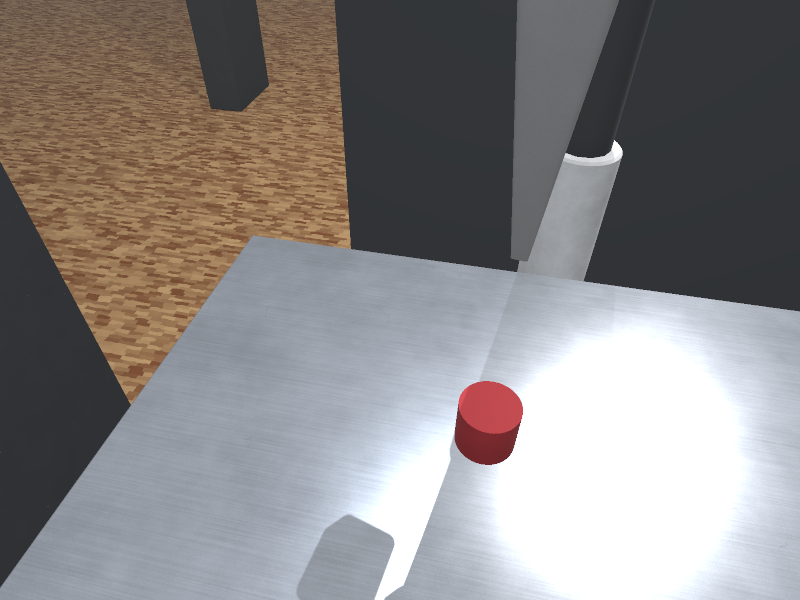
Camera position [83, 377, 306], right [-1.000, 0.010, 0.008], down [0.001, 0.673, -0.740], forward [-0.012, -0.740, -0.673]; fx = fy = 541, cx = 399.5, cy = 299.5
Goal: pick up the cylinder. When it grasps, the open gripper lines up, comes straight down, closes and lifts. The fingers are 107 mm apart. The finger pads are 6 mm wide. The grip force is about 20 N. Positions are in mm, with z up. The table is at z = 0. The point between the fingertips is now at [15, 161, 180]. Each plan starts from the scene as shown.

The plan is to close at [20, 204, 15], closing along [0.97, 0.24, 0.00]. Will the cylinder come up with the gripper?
No

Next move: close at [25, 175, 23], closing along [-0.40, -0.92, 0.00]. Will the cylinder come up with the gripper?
Yes.

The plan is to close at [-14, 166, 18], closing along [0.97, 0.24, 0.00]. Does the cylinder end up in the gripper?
No.

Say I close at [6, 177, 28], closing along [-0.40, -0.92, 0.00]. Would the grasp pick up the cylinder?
No.

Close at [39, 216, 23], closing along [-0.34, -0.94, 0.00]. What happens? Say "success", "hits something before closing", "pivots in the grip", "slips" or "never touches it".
hits something before closing

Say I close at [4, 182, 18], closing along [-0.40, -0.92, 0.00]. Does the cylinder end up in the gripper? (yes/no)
no

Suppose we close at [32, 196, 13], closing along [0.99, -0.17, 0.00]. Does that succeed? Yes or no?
No

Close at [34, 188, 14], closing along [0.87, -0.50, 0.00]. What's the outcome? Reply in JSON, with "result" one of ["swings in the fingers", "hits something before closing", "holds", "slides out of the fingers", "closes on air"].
{"result": "slides out of the fingers"}
